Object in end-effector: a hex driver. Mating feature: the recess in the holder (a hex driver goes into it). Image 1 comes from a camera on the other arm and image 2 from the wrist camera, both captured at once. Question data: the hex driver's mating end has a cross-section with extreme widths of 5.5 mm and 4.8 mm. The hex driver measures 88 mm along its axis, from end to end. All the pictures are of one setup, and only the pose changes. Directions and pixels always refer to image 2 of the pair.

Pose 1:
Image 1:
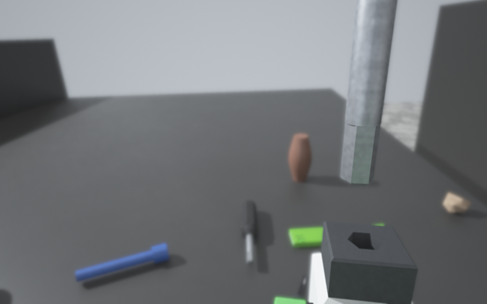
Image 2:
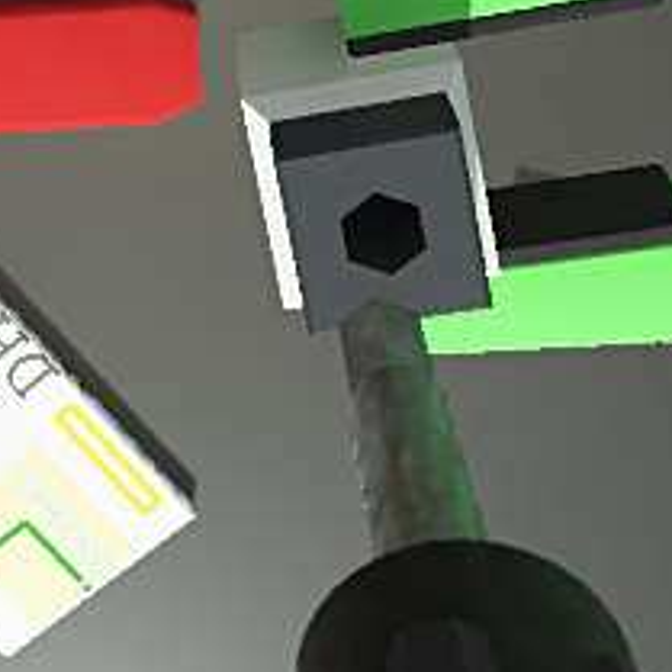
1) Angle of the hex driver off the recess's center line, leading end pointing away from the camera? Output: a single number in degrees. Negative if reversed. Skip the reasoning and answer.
0
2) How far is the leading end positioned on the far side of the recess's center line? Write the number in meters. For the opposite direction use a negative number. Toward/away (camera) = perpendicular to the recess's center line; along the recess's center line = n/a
0.0021
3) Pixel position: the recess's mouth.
(383, 233)
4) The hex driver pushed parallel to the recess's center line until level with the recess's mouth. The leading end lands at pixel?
(365, 269)
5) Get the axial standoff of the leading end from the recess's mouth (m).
0.0108

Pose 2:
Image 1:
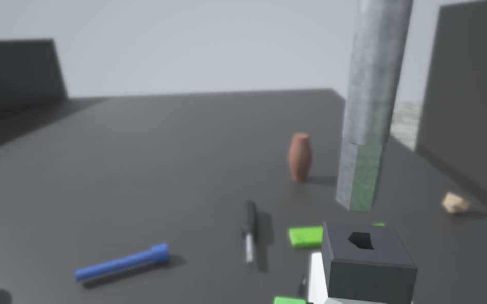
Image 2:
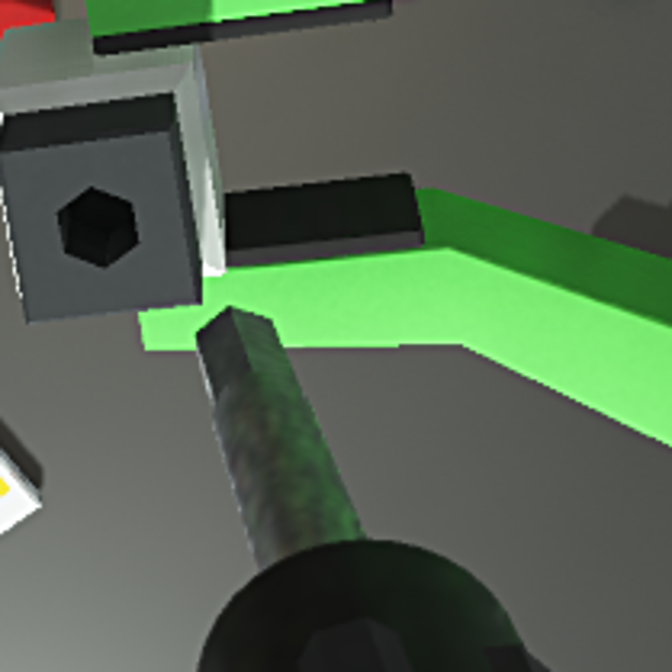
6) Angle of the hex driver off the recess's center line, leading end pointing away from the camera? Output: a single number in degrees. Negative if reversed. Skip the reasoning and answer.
1
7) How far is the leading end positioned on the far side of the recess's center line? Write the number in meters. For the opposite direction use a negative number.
0.0027
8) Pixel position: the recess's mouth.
(97, 227)
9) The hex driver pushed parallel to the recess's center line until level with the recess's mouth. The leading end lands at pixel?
(232, 273)
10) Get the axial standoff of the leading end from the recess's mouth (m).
0.0114

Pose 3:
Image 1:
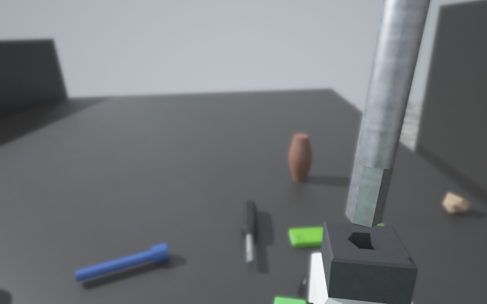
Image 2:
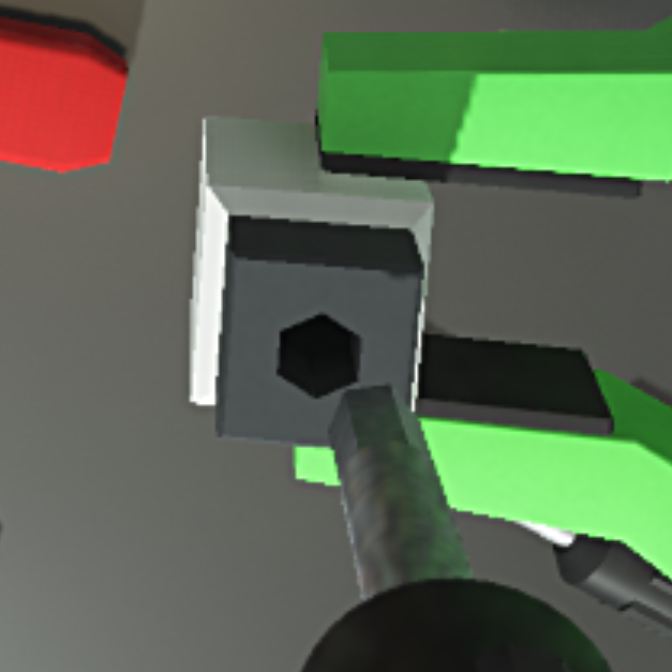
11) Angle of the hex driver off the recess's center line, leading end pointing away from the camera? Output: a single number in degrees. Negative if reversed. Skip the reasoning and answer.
3
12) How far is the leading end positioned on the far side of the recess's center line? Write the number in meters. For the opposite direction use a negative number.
0.0024
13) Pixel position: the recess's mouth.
(319, 356)
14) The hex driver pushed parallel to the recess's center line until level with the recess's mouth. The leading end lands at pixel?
(364, 384)
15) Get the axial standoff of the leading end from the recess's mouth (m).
0.0057
